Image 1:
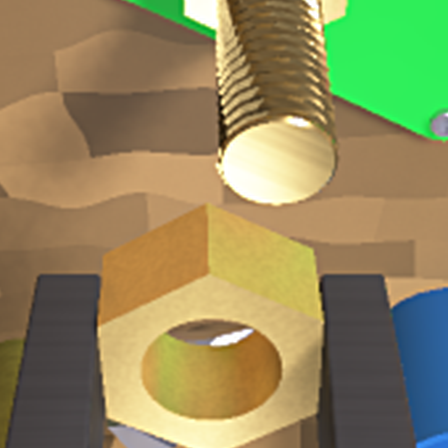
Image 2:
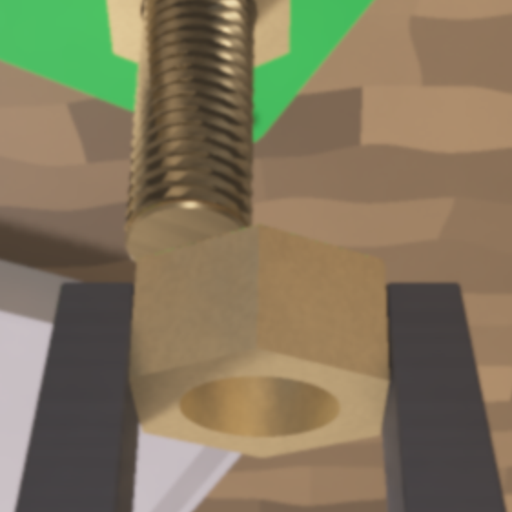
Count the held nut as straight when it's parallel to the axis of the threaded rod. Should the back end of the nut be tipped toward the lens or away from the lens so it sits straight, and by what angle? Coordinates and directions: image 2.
Toward the lens, 10°
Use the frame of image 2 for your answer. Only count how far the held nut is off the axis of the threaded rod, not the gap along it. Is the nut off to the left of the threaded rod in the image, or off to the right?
It's off to the right.
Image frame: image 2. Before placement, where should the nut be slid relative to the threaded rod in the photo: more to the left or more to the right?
It should be slid more to the left.
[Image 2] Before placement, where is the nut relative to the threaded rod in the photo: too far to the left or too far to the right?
It's too far to the right.
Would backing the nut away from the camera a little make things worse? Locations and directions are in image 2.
No
